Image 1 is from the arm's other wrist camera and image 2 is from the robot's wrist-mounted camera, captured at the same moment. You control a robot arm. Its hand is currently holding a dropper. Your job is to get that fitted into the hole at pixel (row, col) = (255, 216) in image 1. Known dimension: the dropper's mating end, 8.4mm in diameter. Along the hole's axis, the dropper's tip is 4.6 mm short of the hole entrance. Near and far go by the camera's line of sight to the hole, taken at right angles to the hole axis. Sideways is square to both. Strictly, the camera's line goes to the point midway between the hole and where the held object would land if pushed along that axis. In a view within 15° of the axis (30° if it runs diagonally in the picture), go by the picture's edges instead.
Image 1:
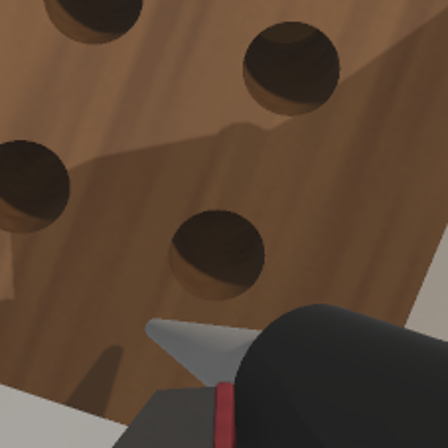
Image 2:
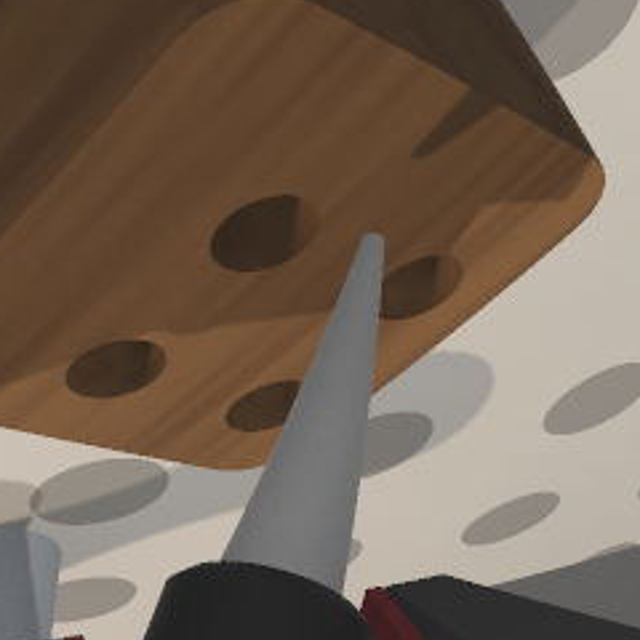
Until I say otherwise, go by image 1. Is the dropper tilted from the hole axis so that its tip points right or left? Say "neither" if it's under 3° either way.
Left
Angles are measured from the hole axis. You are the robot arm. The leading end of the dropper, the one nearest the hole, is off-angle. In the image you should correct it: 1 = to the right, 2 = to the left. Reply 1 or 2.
1
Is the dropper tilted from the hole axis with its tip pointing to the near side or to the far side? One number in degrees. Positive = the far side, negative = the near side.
16
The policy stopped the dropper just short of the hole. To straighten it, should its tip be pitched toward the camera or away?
Its tip should be pitched toward the camera.
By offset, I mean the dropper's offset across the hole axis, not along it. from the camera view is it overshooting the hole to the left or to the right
to the left
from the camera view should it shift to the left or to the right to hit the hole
to the right
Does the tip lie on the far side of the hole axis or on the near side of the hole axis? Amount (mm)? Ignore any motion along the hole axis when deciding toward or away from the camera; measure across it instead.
5.6 mm to the far side
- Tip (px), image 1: (153, 328)
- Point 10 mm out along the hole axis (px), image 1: (213, 299)
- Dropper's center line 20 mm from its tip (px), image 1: (256, 372)
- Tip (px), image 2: (373, 240)
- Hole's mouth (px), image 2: (265, 234)
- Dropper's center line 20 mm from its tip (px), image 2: (309, 488)
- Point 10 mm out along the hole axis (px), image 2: (303, 344)
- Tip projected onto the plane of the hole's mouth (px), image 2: (353, 192)
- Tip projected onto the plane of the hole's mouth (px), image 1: (157, 307)
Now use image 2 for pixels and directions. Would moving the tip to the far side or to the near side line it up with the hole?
Far side
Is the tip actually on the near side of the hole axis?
Yes
